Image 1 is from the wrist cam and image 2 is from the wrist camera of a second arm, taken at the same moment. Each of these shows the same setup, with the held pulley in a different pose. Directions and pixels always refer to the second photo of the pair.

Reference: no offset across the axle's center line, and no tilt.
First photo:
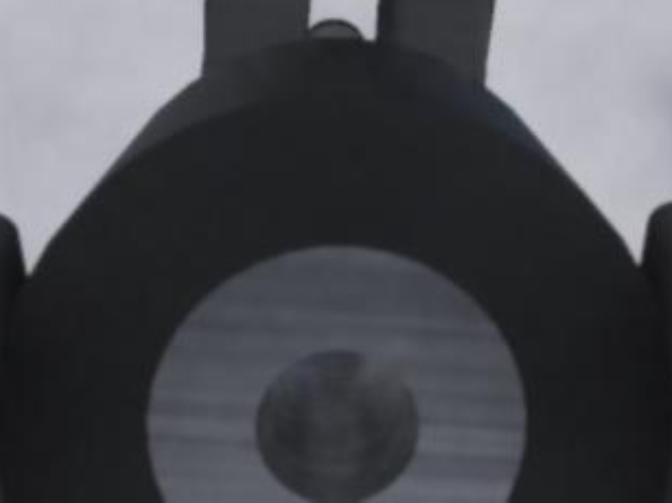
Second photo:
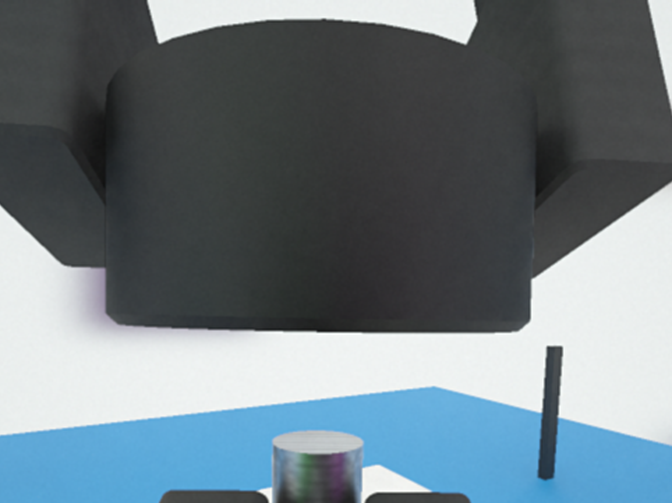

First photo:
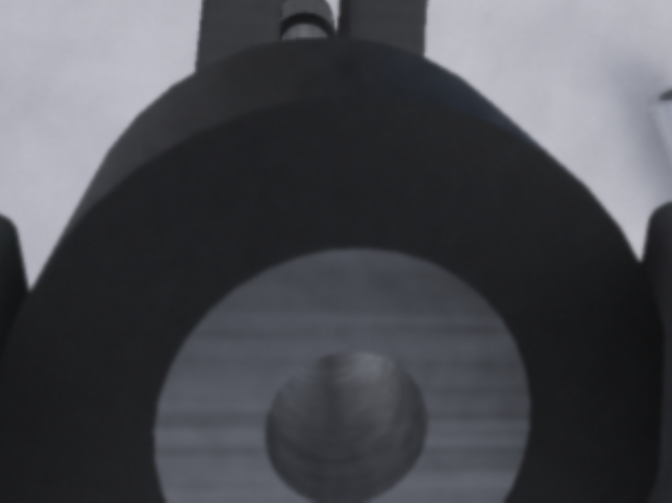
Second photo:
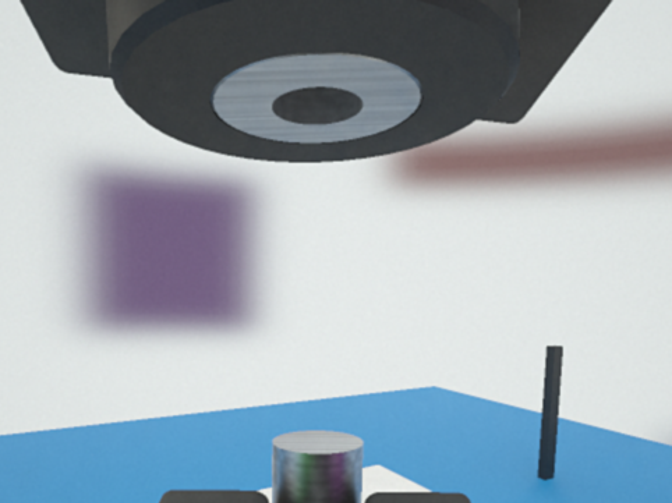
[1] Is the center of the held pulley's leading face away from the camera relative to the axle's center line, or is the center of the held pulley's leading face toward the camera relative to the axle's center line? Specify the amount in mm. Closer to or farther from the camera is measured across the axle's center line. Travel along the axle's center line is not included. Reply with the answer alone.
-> away, 2.1 mm
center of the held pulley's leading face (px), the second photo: (317, 107)

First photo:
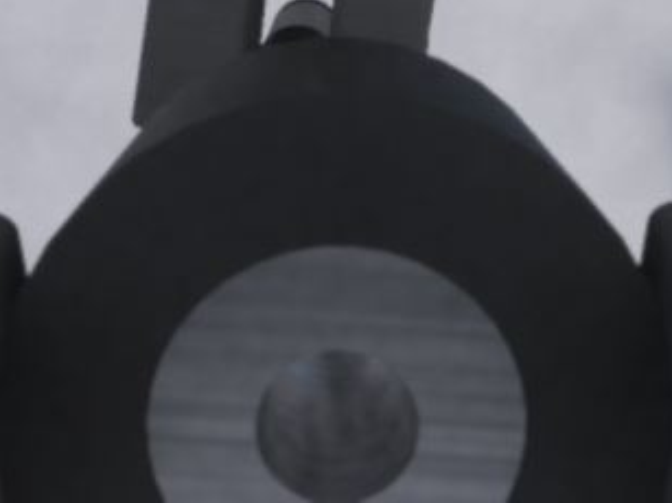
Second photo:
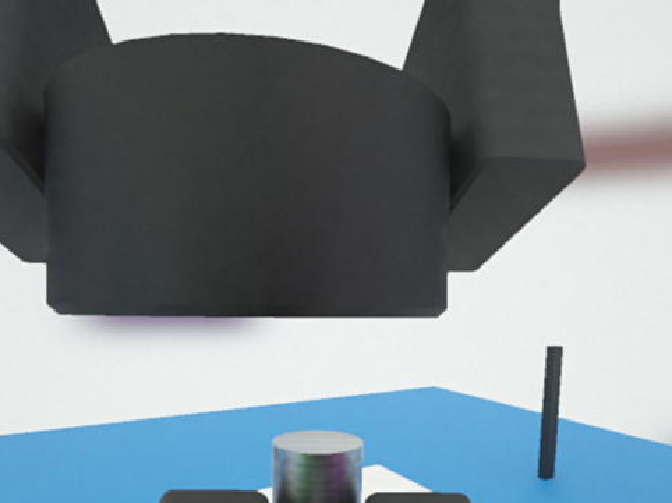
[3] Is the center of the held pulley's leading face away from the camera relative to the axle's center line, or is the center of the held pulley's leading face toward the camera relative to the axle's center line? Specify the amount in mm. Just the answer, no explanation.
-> away, 3.3 mm
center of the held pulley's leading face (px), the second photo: (258, 316)

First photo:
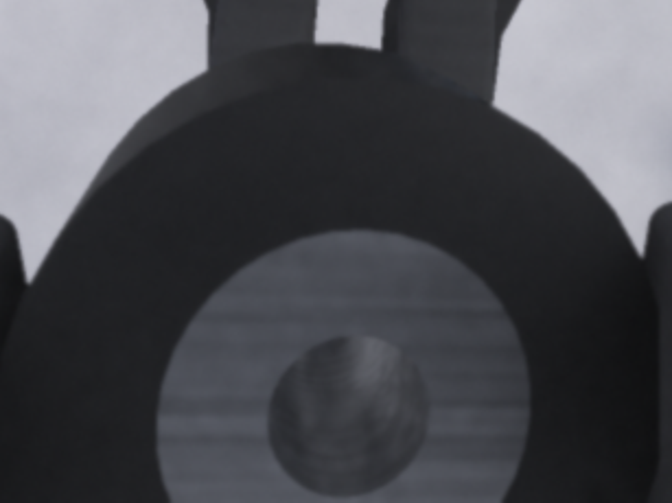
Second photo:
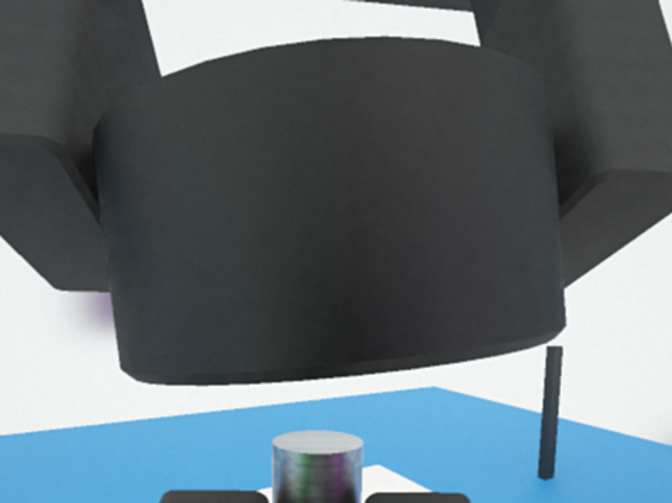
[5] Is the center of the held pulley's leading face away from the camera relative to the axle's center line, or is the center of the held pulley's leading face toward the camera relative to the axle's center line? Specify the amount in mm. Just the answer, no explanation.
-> toward, 2.0 mm
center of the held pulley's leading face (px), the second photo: (342, 349)
